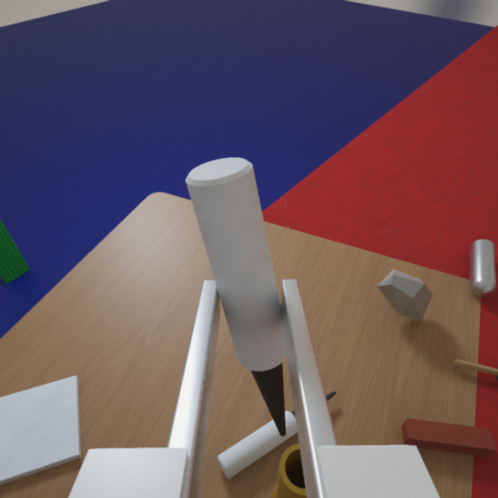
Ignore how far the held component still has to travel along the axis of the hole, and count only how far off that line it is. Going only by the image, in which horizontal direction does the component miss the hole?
Leftward

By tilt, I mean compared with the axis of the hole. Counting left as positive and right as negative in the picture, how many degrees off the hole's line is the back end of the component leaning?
14°

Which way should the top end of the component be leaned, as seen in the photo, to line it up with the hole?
Right

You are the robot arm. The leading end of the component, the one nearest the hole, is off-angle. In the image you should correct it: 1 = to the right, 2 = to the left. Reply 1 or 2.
2

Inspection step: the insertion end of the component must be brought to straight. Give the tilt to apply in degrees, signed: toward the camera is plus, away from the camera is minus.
-11°
